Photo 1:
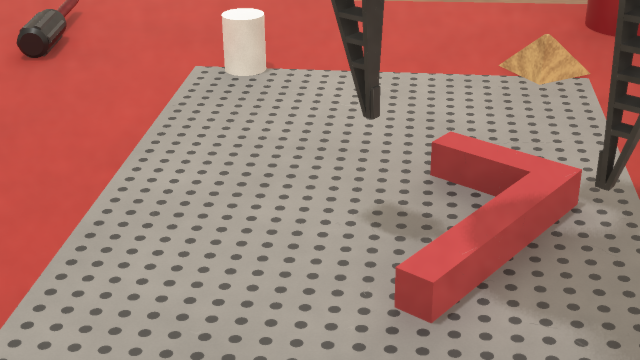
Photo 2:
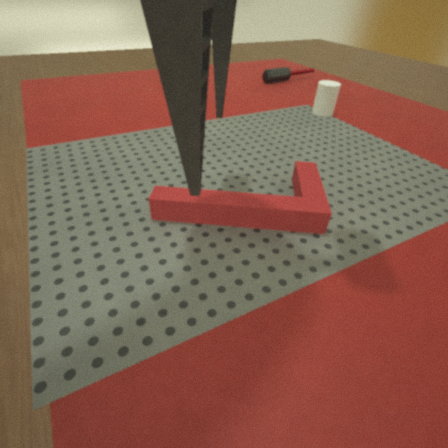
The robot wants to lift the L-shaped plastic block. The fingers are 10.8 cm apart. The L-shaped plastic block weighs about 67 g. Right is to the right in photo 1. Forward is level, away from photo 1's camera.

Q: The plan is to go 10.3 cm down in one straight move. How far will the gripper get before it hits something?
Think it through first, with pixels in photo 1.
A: Path of the gripper's tip: (477, 148) to (463, 345)
Height above the table: 6.1 cm to -4.2 cm
After 6.1 cm, a finger hits the table at (577, 316).
Answer: About 6.1 cm
